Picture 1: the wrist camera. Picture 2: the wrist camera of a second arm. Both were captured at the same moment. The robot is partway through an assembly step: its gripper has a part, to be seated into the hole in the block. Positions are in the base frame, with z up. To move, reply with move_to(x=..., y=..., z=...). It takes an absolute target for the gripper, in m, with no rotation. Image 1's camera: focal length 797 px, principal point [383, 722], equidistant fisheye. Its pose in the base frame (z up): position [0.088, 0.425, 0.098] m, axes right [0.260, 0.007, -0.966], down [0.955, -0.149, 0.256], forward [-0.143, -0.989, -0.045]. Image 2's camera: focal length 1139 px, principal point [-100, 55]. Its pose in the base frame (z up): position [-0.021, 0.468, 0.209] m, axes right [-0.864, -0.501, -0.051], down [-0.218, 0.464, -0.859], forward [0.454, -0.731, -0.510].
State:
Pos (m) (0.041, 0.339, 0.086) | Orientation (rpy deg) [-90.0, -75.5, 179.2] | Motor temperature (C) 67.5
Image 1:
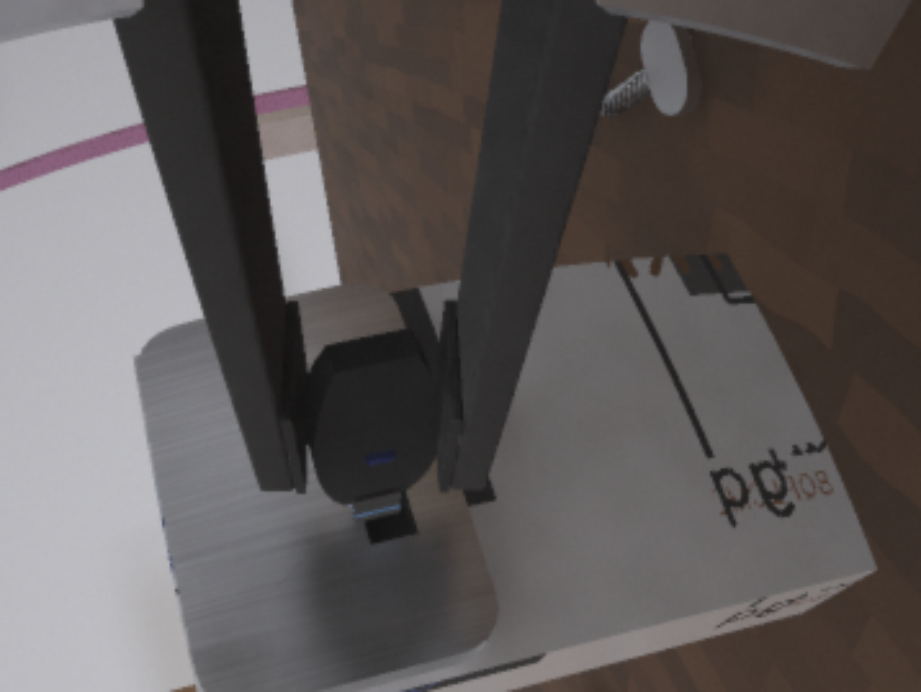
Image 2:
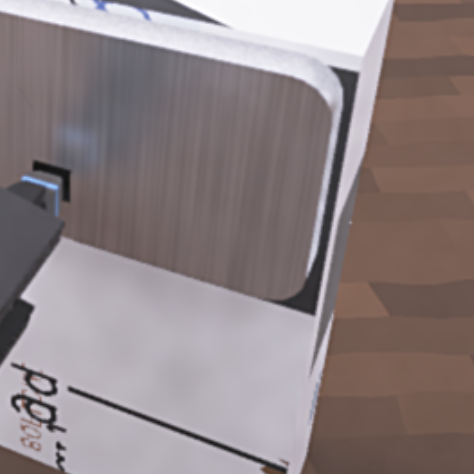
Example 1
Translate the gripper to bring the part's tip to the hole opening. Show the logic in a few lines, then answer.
Now at (0.041, 0.339, 0.086)
Move by (0.001, -0.004, -0.002)
x: 0.041 + 0.001 = 0.042
y: 0.339 - 0.004 = 0.335
z: 0.086 - 0.002 = 0.084
=> move_to(x=0.042, y=0.335, z=0.084)
